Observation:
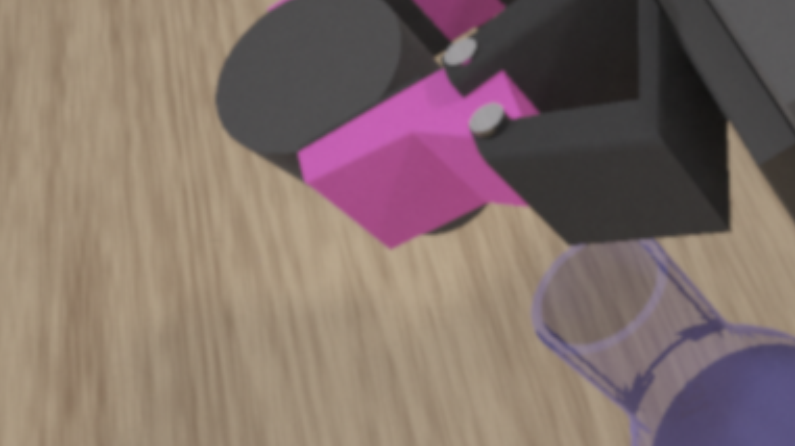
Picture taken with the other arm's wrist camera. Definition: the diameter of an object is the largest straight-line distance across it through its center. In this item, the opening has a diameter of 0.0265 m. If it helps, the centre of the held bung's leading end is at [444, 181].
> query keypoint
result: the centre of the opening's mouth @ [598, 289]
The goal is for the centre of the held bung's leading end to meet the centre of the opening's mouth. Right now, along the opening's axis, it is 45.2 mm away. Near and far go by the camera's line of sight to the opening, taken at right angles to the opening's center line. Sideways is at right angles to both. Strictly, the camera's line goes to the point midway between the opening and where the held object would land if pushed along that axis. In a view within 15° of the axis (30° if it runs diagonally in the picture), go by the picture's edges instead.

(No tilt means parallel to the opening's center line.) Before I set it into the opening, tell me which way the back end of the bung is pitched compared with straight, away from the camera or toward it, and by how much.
Toward the camera by 11°
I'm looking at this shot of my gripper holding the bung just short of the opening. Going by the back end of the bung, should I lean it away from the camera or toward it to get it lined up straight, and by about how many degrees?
Away from the camera, 11°
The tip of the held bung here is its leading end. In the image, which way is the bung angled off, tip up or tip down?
Tip up
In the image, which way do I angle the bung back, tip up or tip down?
Tip down
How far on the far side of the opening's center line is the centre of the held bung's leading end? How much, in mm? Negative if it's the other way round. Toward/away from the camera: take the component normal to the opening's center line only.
-5
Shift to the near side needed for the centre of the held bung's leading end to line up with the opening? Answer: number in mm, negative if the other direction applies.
-5
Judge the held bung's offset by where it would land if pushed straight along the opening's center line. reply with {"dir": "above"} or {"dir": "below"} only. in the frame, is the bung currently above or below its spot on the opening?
{"dir": "below"}
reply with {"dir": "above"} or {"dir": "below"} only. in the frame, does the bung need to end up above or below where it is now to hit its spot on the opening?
{"dir": "above"}
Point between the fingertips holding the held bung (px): [327, 125]
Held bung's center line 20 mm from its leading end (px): [364, 114]
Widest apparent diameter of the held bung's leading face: 125 px
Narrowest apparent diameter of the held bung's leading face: 93 px
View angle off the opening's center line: 47 degrees
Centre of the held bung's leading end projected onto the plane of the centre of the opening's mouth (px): [592, 318]
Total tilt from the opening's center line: 11 degrees
